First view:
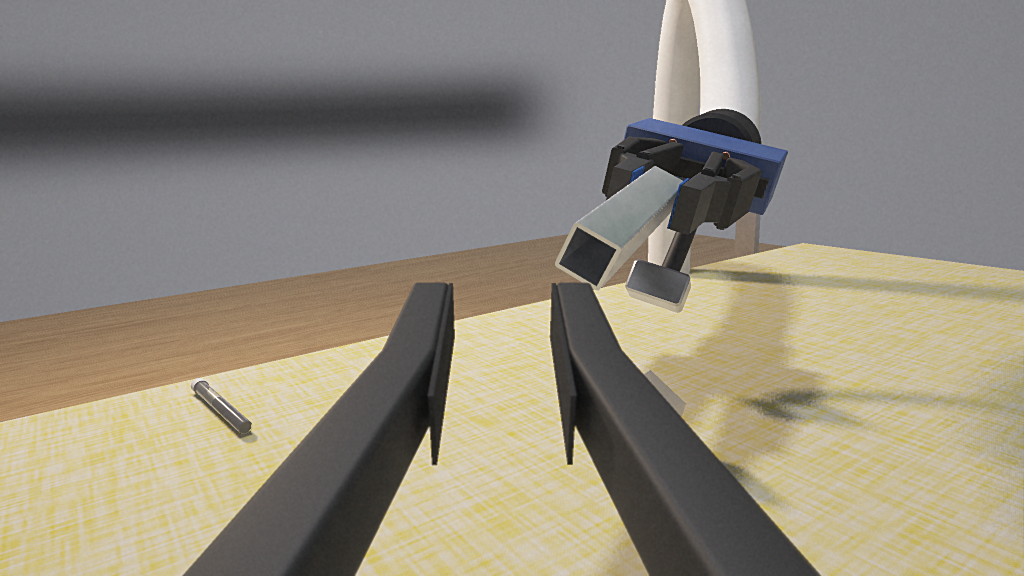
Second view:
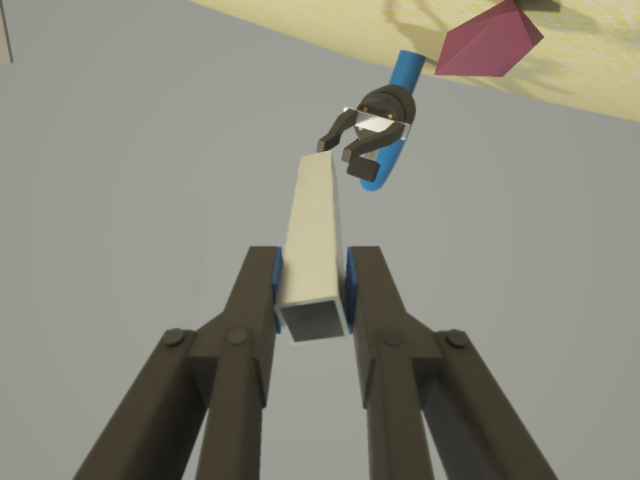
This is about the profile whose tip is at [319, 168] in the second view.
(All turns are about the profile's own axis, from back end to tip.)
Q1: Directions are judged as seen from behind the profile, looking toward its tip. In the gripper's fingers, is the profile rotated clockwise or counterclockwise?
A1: Counterclockwise

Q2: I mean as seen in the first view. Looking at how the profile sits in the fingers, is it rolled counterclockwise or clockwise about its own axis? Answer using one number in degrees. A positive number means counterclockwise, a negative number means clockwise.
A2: -14

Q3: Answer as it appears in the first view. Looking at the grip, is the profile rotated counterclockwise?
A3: No

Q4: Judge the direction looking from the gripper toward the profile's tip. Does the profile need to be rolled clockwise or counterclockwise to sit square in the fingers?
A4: Clockwise
